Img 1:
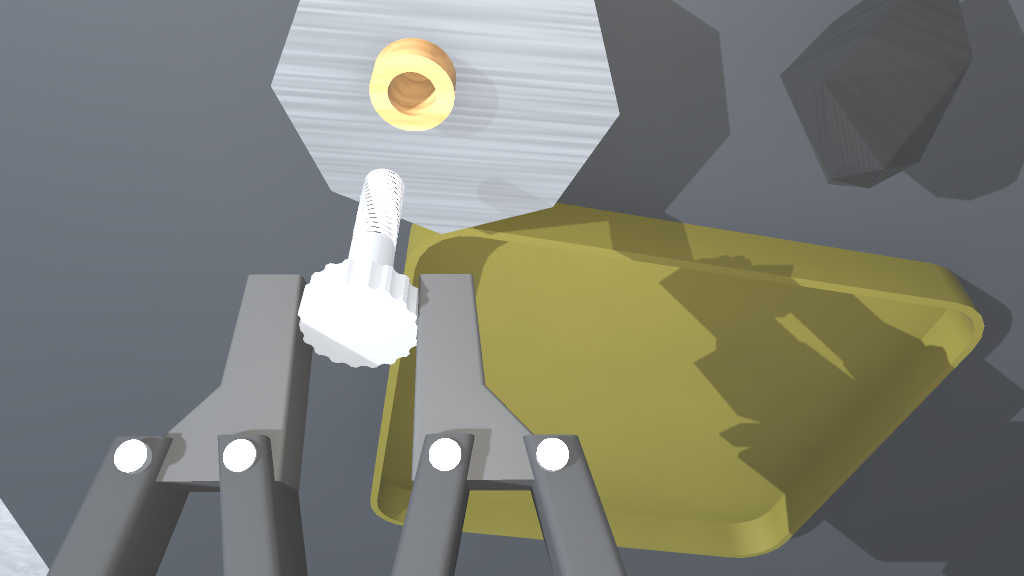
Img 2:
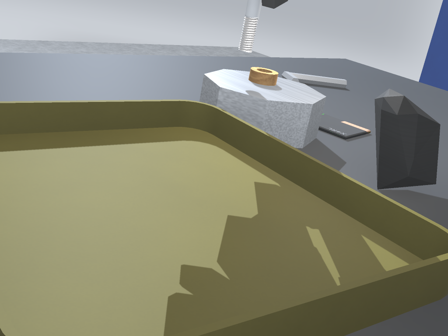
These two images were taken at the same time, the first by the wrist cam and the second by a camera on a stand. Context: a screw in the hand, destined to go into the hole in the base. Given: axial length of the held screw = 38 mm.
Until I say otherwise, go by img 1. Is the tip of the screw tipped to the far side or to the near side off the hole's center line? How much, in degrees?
0 degrees
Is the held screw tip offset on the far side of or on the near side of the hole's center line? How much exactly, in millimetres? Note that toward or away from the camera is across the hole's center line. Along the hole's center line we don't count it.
15 mm to the far side
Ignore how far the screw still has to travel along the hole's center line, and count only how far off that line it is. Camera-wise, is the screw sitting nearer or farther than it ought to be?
farther
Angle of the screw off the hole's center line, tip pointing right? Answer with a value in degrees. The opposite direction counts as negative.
0
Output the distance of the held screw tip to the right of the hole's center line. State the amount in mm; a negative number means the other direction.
-2
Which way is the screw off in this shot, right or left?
It's off to the left.
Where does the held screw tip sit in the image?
(384, 184)
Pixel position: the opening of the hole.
(412, 94)
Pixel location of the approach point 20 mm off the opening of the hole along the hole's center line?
(402, 153)
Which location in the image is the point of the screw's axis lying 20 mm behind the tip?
(372, 252)
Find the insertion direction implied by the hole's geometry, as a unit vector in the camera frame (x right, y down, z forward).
[0.00, -0.69, 0.72]
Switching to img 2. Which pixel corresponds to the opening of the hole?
(264, 70)
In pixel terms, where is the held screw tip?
(245, 51)
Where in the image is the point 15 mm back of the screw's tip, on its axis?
(250, 24)
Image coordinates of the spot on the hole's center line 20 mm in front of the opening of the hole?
(271, 35)
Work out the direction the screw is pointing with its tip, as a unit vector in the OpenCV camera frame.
[-0.18, 0.92, 0.35]
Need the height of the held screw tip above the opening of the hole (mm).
10
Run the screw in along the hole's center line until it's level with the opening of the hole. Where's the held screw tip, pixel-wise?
(241, 68)
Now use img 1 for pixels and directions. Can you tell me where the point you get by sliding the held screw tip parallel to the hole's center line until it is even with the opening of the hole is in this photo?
(389, 155)
